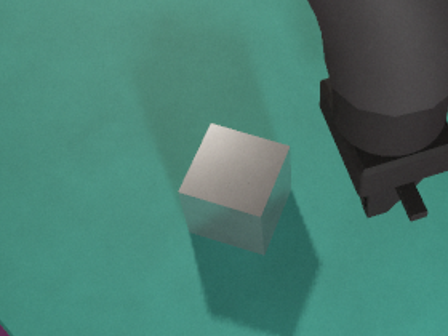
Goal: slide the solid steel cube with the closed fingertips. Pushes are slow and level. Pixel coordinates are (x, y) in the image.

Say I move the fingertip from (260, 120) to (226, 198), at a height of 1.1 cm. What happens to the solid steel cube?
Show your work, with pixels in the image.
In the image, it goes mostly down.
The center of mass is at (238, 190). Projected to the push's height, it's at (239, 202).
The push's line passes left of the center of mass.
Pushing down, left of the center of mass, turns it counterclockwise.
Answer: It slides, and turns counterclockwise by about 40° (seen from above).
